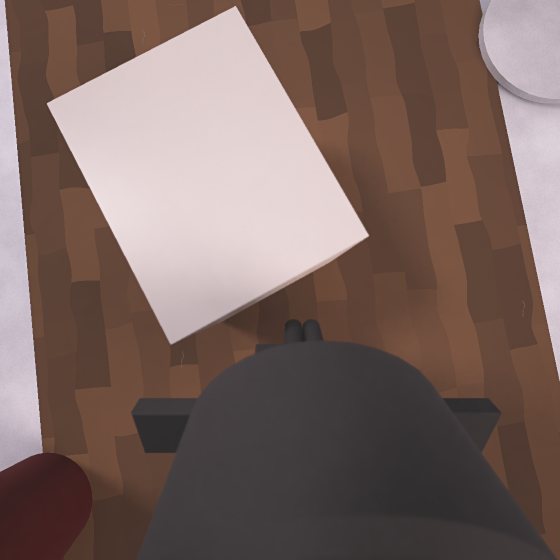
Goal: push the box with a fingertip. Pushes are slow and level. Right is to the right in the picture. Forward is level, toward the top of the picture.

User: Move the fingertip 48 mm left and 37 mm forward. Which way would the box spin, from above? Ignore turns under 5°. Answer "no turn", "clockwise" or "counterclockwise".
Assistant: clockwise

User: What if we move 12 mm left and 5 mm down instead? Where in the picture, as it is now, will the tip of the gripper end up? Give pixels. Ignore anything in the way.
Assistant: (276, 335)

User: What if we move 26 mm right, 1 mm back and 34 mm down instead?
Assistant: (338, 329)

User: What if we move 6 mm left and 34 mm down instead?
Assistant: (286, 327)
